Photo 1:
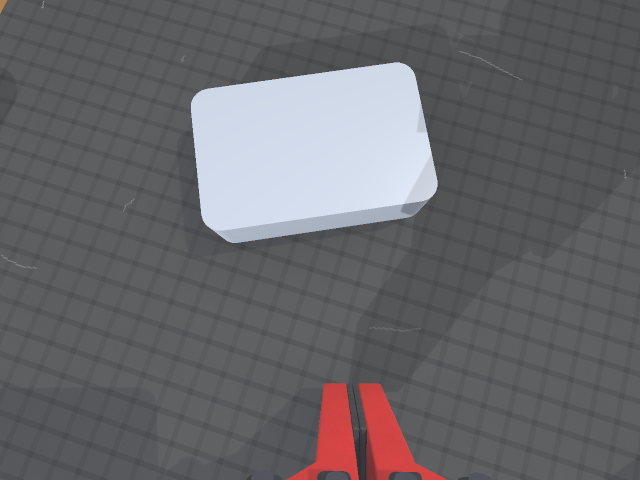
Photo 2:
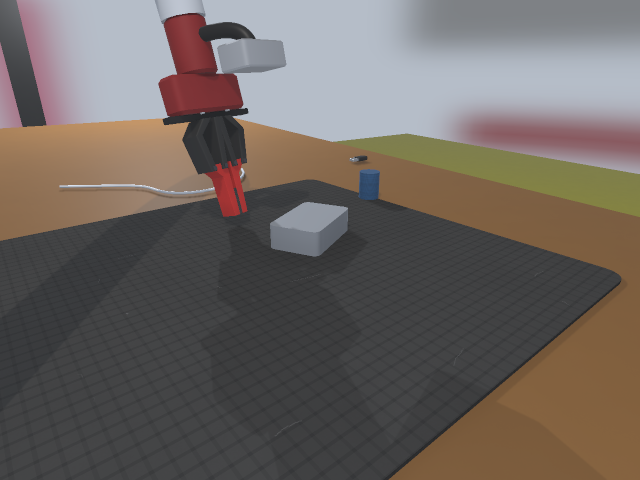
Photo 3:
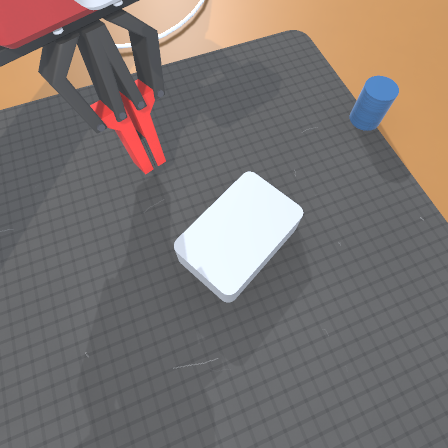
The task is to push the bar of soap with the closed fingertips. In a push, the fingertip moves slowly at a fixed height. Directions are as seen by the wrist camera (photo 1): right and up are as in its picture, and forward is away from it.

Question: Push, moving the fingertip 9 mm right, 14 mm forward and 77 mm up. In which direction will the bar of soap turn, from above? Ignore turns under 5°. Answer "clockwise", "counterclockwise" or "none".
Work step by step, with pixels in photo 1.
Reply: The push goes from (351, 411) to (372, 187).
In photo 1, it goes mostly up.
The center of mass is at (312, 156).
The push's line passes right of the center of mass.
Pushing up, right of the center of mass, turns it counterclockwise.
Answer: counterclockwise

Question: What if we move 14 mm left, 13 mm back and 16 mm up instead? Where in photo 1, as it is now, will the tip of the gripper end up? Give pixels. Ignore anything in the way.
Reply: (310, 377)
